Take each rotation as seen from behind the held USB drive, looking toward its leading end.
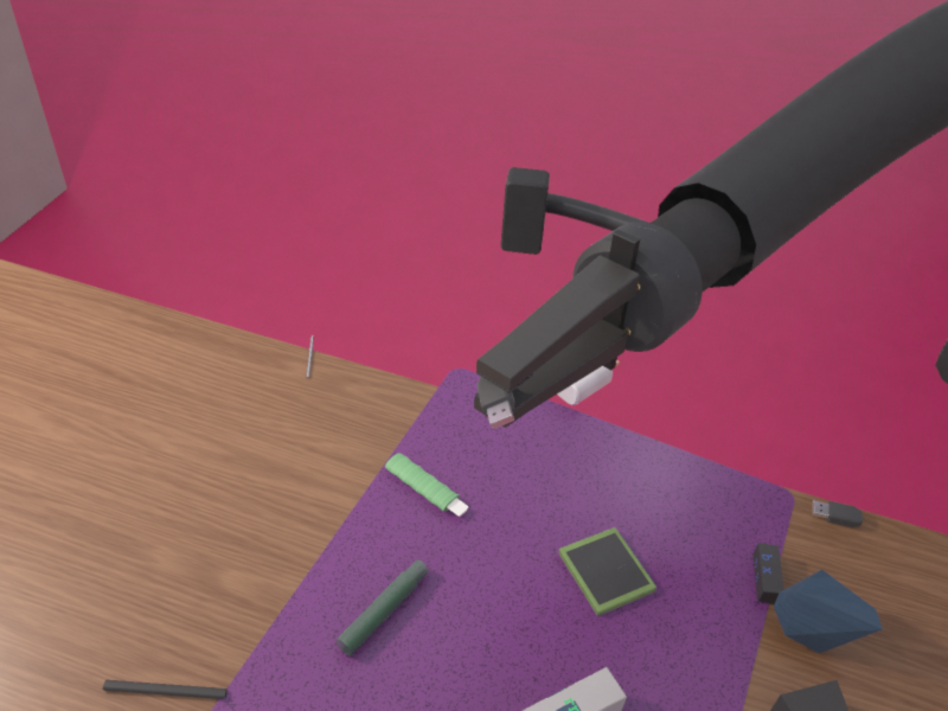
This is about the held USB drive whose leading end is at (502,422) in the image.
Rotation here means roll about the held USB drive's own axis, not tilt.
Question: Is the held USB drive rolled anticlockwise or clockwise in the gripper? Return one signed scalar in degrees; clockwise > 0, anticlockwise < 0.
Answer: 26
